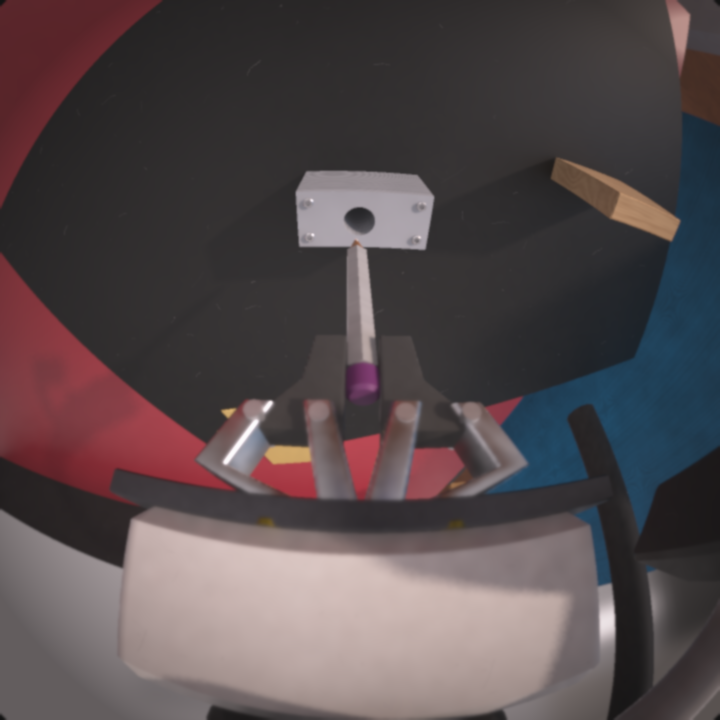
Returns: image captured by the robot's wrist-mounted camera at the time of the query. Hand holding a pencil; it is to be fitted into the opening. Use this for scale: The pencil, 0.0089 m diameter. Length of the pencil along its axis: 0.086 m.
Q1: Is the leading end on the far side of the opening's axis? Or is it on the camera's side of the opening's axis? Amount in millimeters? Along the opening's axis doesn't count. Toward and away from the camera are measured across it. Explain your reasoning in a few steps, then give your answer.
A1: Leading end at [355, 239], opening at [359, 221]
Gap along the axis ≈ 11.0 mm
Pushed straight in, it lands at [355, 229]
Its miss has a component of 7.9 px away from the camera
Scale that way ≈ 1.87 px/mm
Offset = 7.9 / 1.87 = 4.2 mm
=> 4.2 mm to the far side
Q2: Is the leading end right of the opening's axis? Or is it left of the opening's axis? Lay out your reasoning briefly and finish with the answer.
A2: Leading end at [355, 239], opening at [359, 221]
Gap along the axis ≈ 11.0 mm
Pushed straight in, it lands at [355, 229]
Its miss has a component of 4.4 px left
Scale that way ≈ 2.09 px/mm
Offset = 4.4 / 2.09 = 2.1 mm
=> left
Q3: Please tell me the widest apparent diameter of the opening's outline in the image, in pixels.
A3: 32
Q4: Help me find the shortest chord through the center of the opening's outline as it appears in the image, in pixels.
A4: 28
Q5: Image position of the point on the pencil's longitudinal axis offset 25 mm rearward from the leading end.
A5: [357, 266]
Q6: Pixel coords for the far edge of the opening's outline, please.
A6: [360, 235]
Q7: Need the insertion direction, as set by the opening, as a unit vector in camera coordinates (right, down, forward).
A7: [-0.03, -0.74, 0.67]
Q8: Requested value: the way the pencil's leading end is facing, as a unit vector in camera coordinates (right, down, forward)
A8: [-0.03, -0.74, 0.67]
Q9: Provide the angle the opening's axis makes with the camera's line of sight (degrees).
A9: 22
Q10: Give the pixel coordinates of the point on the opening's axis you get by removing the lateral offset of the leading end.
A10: [360, 230]
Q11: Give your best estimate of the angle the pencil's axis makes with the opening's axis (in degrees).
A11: 0
